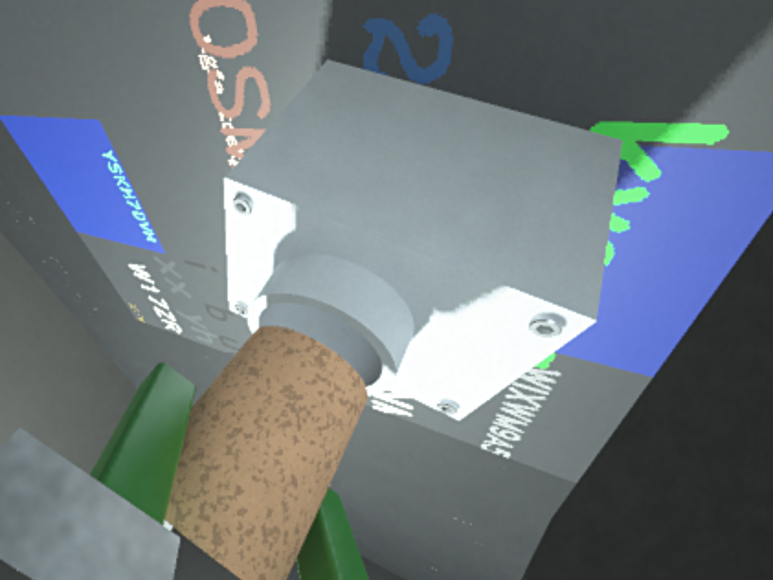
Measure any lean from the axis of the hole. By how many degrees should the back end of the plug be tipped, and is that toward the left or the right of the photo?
3.5°, toward the right.

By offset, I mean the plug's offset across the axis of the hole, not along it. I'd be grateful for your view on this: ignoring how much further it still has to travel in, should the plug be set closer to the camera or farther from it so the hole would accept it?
farther

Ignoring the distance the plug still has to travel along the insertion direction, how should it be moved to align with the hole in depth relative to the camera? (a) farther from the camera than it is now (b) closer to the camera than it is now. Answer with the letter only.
a

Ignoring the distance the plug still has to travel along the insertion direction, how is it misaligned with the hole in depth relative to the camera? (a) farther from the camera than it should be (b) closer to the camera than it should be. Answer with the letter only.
b

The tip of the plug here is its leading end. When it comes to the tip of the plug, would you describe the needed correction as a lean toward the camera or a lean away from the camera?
Away

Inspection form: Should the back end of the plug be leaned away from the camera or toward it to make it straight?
The back end should be leaned 2.5° toward the camera.
